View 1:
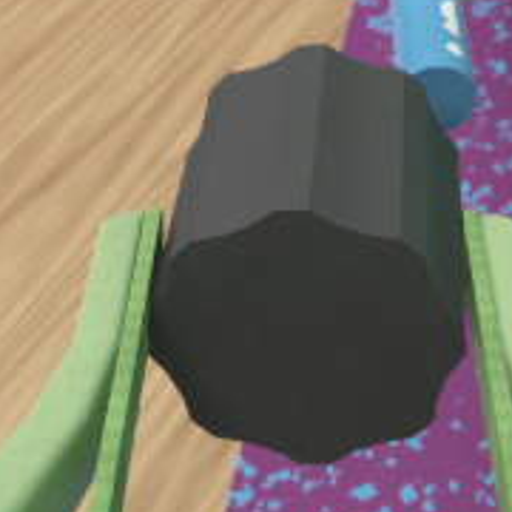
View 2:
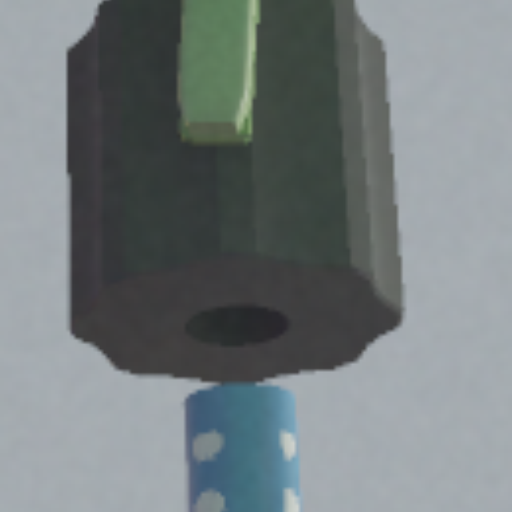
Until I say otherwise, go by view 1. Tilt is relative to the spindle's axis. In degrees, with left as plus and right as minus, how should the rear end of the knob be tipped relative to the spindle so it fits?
-4°

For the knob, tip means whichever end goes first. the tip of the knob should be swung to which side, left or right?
left

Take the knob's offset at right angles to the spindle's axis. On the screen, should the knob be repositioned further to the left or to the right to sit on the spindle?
It should be repositioned further to the right.
